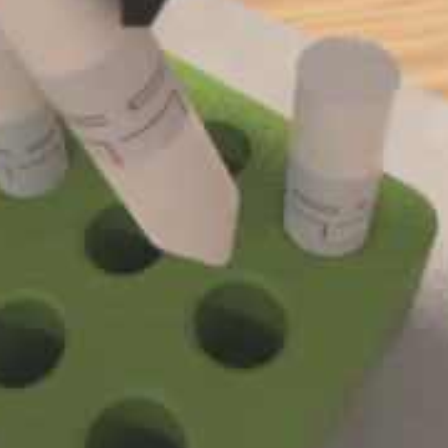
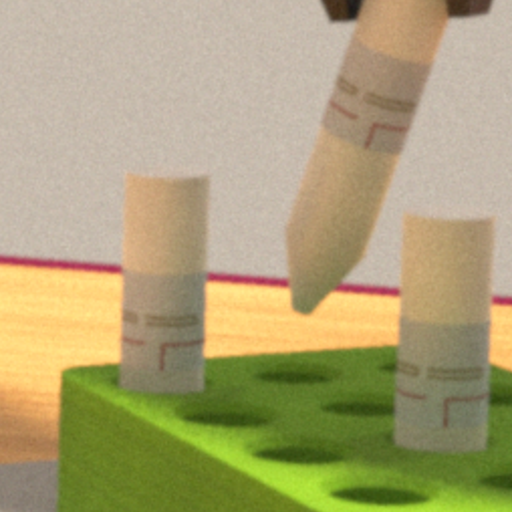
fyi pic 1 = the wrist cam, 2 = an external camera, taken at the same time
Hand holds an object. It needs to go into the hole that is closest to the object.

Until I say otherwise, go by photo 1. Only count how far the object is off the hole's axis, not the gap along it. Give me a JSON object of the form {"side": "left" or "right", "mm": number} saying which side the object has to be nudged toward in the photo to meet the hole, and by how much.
{"side": "right", "mm": 3.5}
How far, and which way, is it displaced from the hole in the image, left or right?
3.5 mm left
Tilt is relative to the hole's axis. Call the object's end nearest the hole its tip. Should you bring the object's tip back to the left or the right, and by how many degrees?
The left, 18°
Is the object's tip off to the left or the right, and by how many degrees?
The right, 18°
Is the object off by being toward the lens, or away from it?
Away from the lens, 4.5 mm.
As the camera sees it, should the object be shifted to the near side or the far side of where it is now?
the near side
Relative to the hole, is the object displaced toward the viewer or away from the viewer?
Away from the viewer
